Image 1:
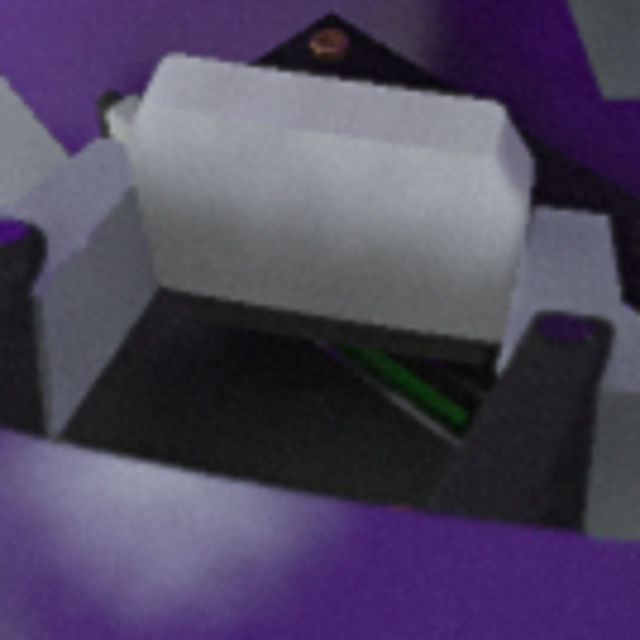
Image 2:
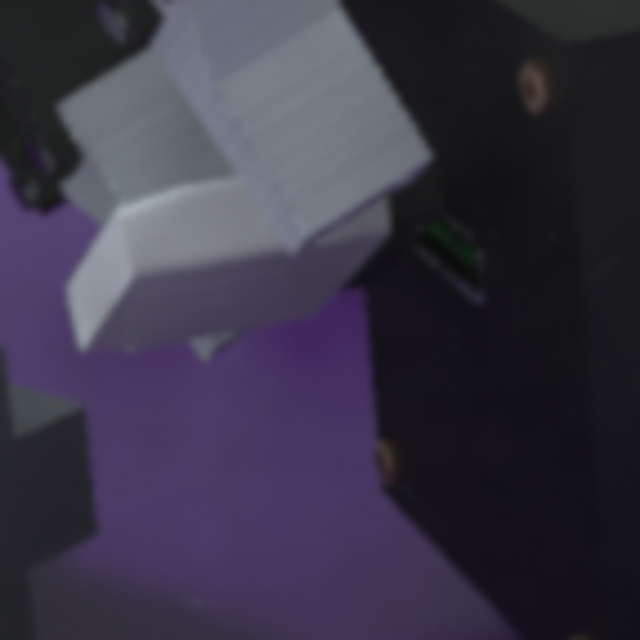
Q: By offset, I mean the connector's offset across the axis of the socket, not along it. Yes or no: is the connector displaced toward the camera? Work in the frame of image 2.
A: Yes
